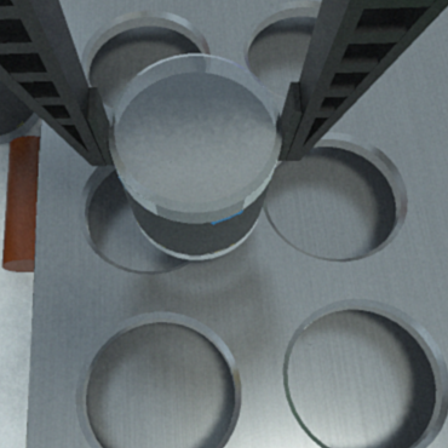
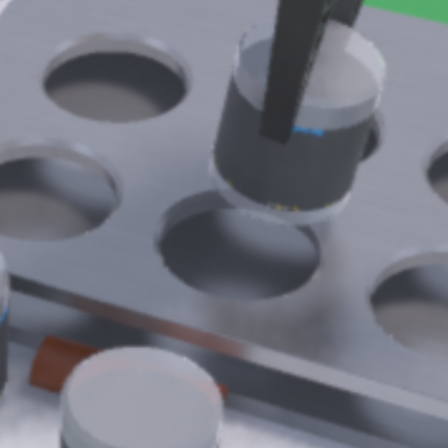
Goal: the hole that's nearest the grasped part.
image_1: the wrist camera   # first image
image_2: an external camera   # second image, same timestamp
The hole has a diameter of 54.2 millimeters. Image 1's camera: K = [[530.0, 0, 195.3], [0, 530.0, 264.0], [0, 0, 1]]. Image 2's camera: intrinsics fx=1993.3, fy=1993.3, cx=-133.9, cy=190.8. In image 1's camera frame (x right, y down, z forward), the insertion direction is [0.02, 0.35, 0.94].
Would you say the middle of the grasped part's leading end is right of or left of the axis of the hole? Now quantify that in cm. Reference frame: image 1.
right, 1.75 cm
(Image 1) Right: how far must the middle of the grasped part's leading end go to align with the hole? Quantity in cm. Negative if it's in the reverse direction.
-1.75
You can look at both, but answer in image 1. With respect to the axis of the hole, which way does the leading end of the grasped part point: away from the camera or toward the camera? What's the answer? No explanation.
away
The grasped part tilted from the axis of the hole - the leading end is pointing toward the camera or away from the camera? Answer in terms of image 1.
away
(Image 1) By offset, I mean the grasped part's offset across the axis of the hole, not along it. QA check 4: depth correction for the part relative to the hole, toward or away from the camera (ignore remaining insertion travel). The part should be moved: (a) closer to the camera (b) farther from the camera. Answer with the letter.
b
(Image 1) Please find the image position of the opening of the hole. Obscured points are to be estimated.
(151, 205)
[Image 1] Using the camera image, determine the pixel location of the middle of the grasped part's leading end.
(196, 198)
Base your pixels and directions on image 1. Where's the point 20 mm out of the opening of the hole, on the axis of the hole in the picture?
(146, 180)
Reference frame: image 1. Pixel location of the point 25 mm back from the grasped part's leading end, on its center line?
(196, 170)
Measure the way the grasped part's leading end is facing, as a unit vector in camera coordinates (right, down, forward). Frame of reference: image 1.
[0.01, 0.24, 0.97]
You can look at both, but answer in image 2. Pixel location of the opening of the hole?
(240, 242)
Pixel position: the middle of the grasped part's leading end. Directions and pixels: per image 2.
(278, 181)
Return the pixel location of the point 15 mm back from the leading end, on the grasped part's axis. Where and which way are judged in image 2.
(287, 147)
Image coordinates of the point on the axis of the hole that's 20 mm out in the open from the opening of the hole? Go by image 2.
(244, 196)
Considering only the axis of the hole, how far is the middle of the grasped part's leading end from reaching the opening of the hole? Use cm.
1.53 cm
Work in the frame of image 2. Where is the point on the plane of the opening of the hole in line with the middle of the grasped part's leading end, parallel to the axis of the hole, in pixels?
(274, 216)
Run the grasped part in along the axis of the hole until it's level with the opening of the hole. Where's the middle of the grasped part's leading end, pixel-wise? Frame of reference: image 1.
(197, 216)
